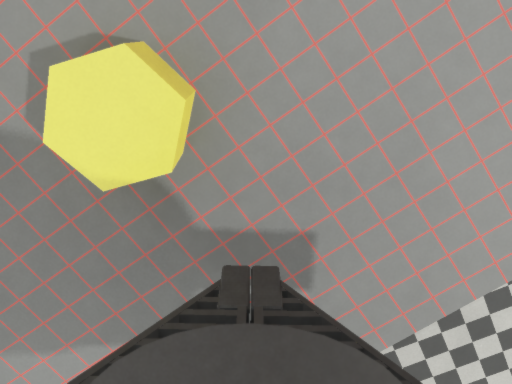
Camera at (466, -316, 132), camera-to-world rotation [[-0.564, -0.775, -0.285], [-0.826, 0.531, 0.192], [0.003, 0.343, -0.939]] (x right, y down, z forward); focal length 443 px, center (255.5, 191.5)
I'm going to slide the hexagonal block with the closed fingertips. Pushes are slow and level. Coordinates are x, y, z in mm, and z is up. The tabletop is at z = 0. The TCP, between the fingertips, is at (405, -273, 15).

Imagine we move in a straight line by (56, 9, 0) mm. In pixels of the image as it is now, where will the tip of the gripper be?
(106, 160)

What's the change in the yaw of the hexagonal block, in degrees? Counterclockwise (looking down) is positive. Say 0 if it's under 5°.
-24

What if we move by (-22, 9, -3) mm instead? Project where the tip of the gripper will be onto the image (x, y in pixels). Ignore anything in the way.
(265, 349)

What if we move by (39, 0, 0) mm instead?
(172, 193)
